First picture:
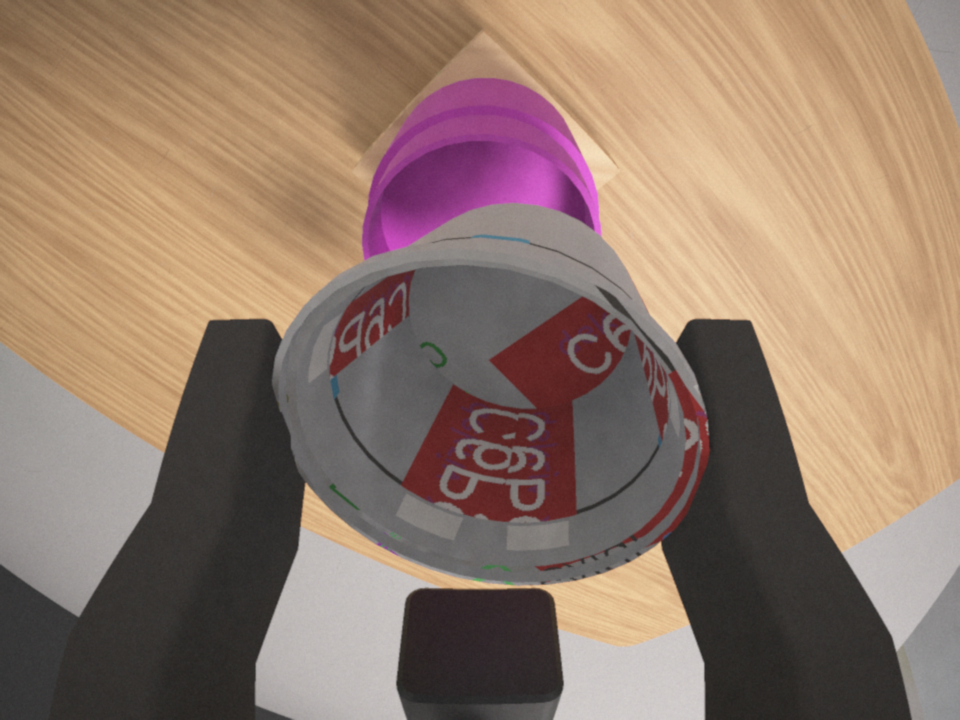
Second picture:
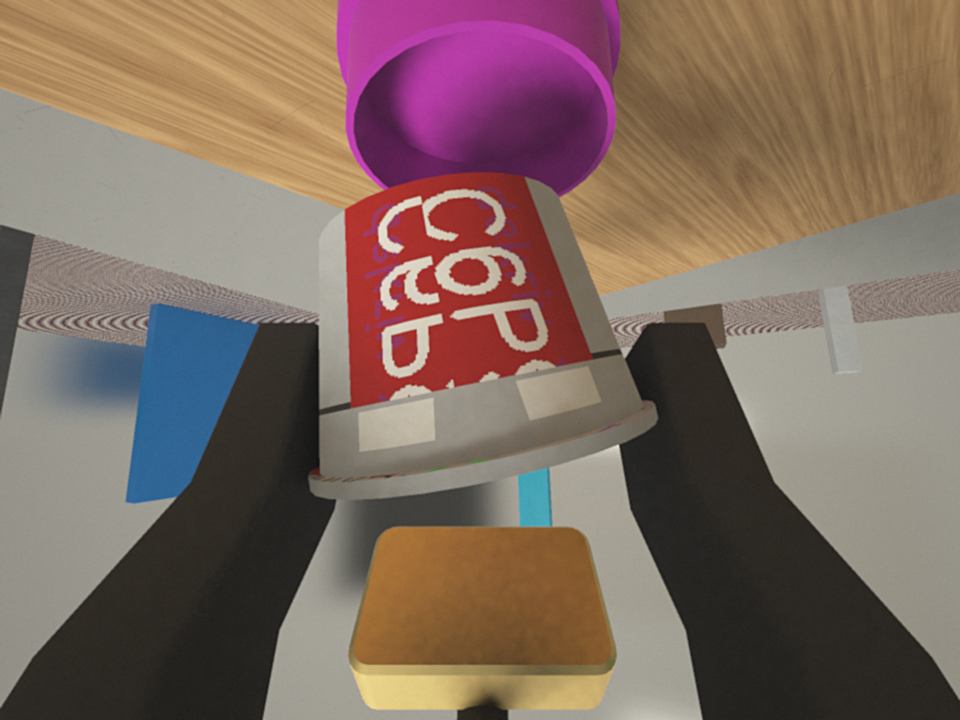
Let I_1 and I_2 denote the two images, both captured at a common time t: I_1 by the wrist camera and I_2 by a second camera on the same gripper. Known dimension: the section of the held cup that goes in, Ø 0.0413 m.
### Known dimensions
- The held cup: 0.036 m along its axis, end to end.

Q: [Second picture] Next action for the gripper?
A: Swing the held cup's tail end 10° to the left and 5° toward the viewer, pivoting on its leading end. Shift the held cup 7 mm to the right and 2 mm away from the viewer. Then slide it straight in.
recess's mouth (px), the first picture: (481, 250)
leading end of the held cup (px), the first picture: (518, 317)
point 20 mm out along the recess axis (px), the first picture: (478, 306)
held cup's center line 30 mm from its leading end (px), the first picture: (485, 432)
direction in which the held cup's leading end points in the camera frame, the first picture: [0.20, -0.56, 0.81]
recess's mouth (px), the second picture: (480, 150)
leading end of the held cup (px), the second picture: (444, 239)
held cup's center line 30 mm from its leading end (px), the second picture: (478, 408)
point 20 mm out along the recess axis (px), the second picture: (483, 249)
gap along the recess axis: 19 mm
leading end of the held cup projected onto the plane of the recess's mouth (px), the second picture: (443, 142)
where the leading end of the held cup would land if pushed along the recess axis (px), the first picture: (515, 262)
